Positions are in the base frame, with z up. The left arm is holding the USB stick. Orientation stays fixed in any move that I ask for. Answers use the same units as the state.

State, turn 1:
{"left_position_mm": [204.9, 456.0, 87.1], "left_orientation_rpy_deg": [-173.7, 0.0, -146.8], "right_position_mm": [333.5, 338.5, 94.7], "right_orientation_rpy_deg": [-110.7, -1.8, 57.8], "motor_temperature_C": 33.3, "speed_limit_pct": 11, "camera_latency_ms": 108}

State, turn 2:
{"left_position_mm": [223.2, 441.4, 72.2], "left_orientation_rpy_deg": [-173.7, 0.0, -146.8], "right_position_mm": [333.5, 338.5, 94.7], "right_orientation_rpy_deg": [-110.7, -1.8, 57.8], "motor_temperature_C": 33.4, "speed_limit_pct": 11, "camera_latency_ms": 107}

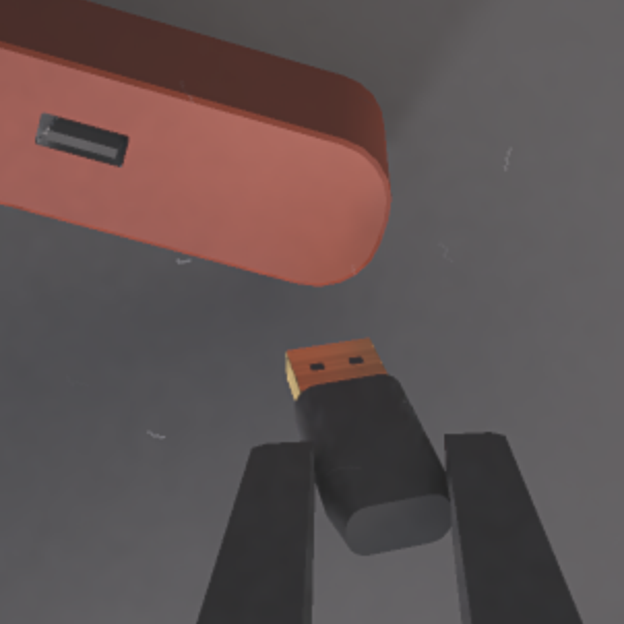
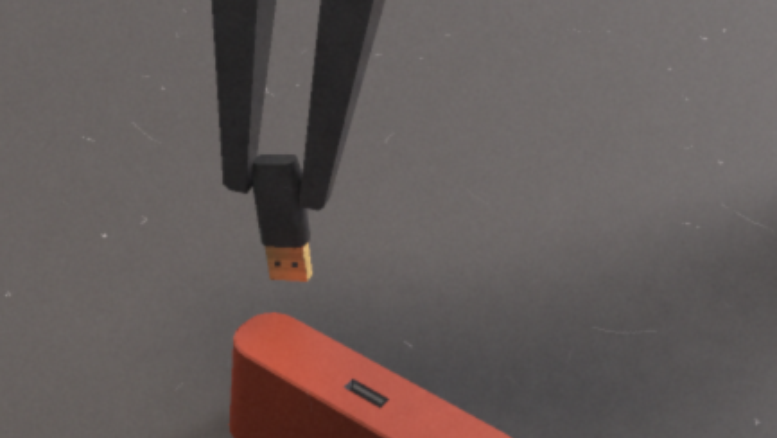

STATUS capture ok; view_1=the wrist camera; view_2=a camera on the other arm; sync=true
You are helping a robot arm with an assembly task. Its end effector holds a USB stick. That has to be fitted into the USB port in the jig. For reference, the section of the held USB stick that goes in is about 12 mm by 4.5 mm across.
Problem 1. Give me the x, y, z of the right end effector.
[333.5, 338.5, 94.7]
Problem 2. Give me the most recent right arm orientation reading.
[-110.7, -1.8, 57.8]
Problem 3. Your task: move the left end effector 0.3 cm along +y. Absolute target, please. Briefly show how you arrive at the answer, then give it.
Now at [223.2, 441.4, 72.2]
Move by [0.0, 3.0, 0.0]
x: 223.2 + 0.0 = 223.2
y: 441.4 + 3.0 = 444.4
z: 72.2 + 0.0 = 72.2
=> [223.2, 444.4, 72.2]
